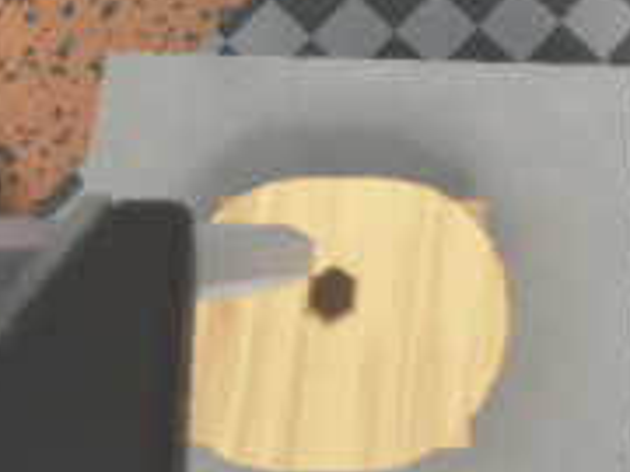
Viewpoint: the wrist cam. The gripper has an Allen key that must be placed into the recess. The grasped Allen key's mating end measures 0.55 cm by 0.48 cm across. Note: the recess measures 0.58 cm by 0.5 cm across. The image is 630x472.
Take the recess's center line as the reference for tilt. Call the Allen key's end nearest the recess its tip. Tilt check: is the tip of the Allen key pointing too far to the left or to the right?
right
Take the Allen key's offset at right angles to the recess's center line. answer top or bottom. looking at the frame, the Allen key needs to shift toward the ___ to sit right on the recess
bottom
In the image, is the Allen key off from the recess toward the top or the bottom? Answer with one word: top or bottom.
top
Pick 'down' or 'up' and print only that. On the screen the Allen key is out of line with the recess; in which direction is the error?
up
